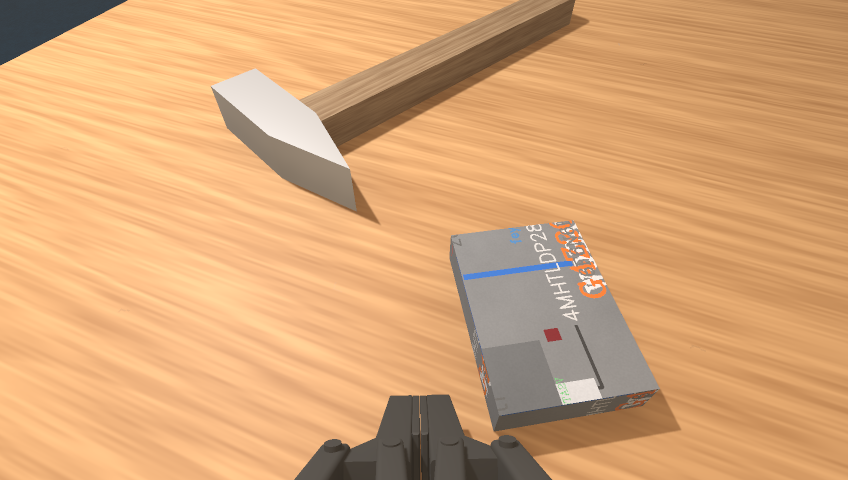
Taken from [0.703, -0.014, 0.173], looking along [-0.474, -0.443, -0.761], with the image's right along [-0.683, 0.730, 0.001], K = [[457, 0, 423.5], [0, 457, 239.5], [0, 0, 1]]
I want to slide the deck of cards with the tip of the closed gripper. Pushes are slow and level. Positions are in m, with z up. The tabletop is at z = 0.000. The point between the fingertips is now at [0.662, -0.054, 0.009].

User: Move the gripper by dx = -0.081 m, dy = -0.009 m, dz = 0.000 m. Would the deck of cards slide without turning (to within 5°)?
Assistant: No

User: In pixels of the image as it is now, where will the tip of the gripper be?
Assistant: [530, 271]

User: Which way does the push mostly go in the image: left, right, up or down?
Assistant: up

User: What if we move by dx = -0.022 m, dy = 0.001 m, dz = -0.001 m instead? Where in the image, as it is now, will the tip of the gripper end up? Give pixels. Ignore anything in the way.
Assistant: [461, 377]

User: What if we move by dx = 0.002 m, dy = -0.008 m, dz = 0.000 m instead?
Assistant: [401, 406]
